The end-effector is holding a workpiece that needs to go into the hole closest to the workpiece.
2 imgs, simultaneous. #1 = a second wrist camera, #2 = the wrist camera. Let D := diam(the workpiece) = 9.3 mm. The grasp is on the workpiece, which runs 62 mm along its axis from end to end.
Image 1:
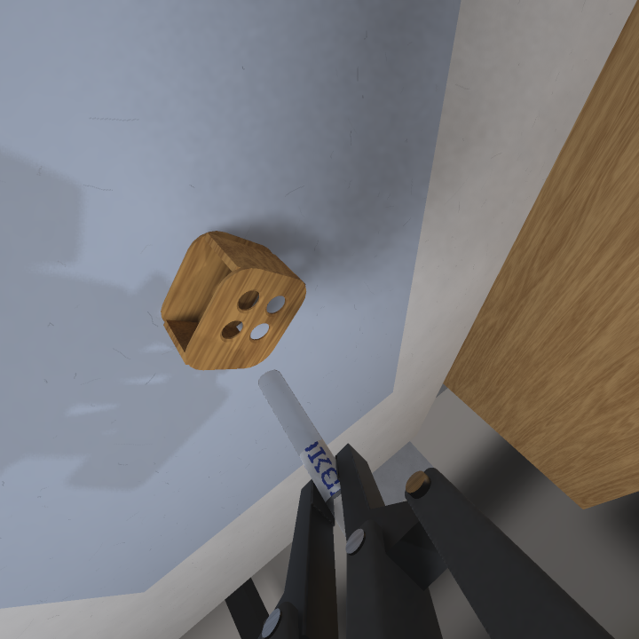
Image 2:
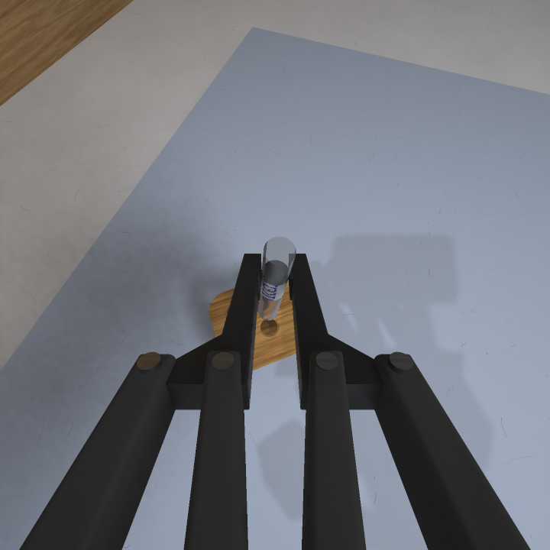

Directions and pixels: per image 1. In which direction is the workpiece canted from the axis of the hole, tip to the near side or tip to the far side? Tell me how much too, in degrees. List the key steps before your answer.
If it were straight, the workpiece would be seen about 60° from end-on
It's seen about 61° from end-on
Its back end leans 61 - 60 = 1° to the far side, so its tip points to the near side
Answer: near side, 1°
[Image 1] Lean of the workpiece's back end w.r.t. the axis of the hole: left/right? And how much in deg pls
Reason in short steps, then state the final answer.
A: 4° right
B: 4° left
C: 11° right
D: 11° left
Tip at (268, 377)
30 mm back along its center line: (310, 446)
If it were straight, that would be at (315, 441)
The difference has a component of 7.0 px left
At about 3.14 px/mm, that's 7.0 / 3.14 = 2.2 mm
Its back end leans asin(2.2 / 30) = 4° that way, so its tip points right
Answer: B
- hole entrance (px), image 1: (233, 331)
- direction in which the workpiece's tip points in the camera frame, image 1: [-0.54, -0.66, 0.52]
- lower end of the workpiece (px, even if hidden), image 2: (267, 311)
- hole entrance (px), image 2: (268, 326)
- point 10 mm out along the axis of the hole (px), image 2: (268, 322)
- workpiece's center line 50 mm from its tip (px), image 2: (276, 268)
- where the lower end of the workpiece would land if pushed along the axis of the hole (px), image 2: (268, 325)
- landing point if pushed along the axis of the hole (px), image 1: (234, 331)
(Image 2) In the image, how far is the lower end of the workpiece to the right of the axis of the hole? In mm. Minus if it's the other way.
-0.1
